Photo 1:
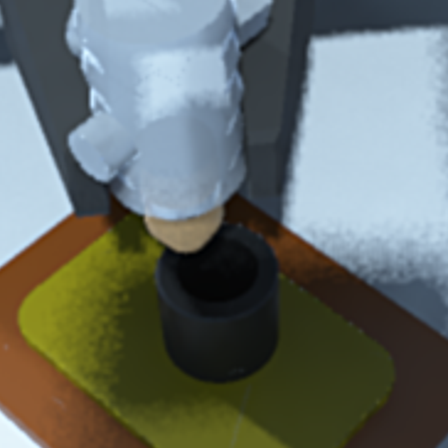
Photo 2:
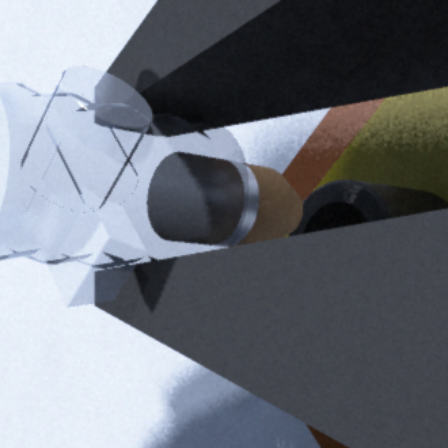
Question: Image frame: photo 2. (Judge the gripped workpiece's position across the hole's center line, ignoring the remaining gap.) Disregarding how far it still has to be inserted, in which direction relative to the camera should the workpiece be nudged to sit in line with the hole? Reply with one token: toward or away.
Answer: toward
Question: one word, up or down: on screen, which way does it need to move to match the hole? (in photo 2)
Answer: down
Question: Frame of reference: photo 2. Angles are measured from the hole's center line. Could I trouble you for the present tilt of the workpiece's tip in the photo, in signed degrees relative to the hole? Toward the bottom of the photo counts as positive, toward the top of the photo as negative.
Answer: +2°
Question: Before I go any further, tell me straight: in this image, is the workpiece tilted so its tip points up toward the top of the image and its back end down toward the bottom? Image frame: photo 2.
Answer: No
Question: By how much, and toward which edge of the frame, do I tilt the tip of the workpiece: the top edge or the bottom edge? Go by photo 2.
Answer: 2° toward the top edge
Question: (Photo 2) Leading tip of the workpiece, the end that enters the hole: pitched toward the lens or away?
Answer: Toward the lens
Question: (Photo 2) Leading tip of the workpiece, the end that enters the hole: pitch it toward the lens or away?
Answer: Away
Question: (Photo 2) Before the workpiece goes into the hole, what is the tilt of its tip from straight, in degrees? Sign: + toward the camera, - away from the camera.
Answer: +2°
